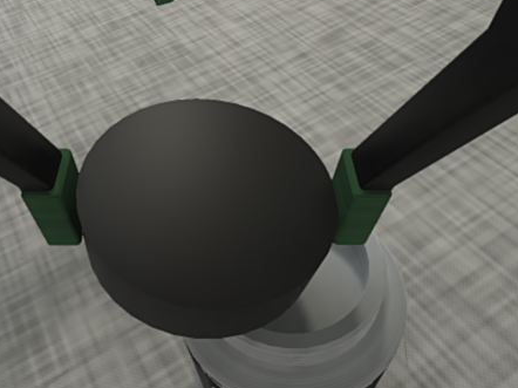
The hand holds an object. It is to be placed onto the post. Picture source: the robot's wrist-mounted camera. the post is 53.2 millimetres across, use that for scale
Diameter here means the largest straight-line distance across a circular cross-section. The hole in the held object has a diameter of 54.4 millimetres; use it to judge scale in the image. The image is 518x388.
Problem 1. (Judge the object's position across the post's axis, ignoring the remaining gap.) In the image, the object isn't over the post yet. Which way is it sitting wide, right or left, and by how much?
Left, 21.6 mm

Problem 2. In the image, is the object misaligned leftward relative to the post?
Yes

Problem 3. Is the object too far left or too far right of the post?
left

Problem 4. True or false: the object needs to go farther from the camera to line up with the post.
False

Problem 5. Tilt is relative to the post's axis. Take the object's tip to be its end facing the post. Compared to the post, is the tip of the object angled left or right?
Left.

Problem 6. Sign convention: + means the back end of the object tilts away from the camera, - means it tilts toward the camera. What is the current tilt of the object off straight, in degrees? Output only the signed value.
-3

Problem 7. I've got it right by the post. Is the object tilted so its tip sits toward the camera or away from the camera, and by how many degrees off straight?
Tip away from the camera, 3°

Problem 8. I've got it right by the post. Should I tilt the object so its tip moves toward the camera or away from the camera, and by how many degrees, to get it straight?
Tip toward the camera, 3°
